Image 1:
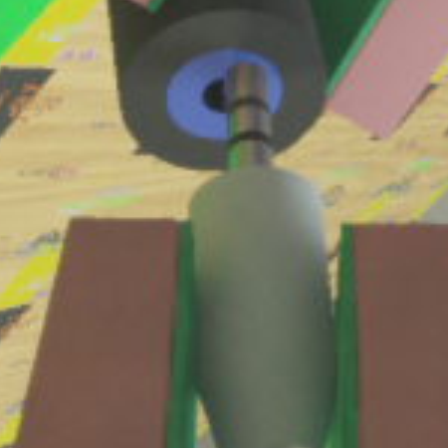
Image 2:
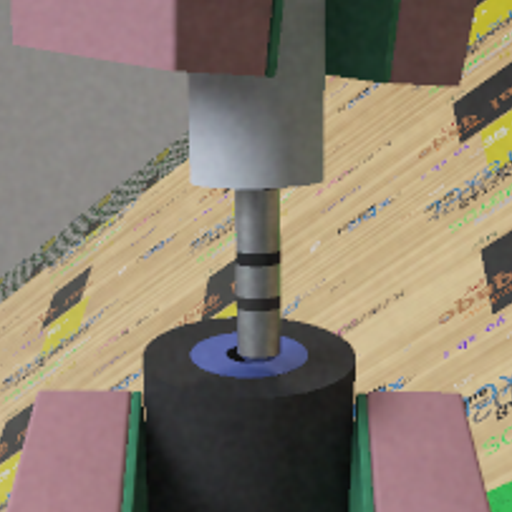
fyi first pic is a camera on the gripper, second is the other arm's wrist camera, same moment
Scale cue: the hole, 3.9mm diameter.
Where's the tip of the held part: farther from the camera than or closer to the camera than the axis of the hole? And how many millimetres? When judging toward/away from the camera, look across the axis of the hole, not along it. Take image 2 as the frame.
closer, 3 mm
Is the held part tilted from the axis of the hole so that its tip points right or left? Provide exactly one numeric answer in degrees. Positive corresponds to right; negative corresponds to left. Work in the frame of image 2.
1
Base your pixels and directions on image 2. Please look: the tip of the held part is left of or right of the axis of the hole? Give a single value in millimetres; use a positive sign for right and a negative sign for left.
1
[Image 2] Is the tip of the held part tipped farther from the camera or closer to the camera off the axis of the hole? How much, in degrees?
closer, 9°
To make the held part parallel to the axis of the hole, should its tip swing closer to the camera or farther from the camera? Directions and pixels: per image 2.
farther
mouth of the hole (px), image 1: (224, 95)
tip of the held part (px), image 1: (244, 72)
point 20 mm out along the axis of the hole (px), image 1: (258, 269)
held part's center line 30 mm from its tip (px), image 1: (268, 388)
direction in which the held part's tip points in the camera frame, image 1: [-0.05, -0.81, 0.58]
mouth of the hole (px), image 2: (249, 354)
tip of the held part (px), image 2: (259, 358)
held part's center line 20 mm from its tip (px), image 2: (256, 100)
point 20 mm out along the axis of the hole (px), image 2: (250, 110)
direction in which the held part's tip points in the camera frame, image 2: [0.02, 0.95, 0.30]
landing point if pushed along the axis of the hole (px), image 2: (259, 371)
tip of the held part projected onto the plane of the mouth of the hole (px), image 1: (243, 63)
